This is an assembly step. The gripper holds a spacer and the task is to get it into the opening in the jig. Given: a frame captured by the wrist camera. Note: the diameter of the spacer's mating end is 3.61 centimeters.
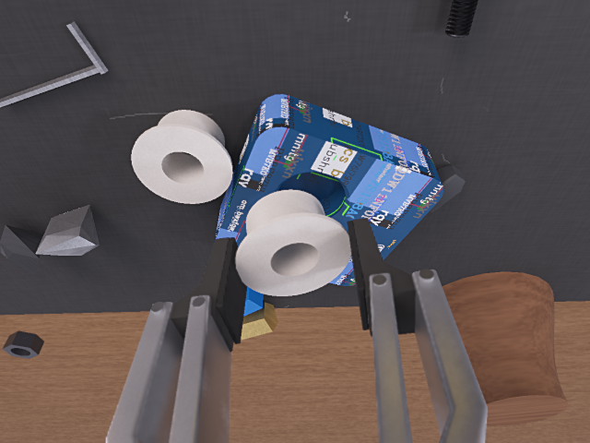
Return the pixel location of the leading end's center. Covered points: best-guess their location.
(285, 220)

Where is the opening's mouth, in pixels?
(311, 201)

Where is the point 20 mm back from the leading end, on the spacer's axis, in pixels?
(293, 253)

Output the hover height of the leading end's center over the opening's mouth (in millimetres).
25 mm

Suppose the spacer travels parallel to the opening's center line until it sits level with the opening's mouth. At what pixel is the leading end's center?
(285, 184)

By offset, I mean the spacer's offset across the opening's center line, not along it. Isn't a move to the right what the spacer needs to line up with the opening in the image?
Yes

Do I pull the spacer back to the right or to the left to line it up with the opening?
right

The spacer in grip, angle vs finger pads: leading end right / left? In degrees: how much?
Left, 10°

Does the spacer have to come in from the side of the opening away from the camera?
No

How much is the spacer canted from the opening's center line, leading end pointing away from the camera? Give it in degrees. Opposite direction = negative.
3

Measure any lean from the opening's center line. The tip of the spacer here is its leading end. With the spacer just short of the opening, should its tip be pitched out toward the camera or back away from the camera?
Out toward the camera
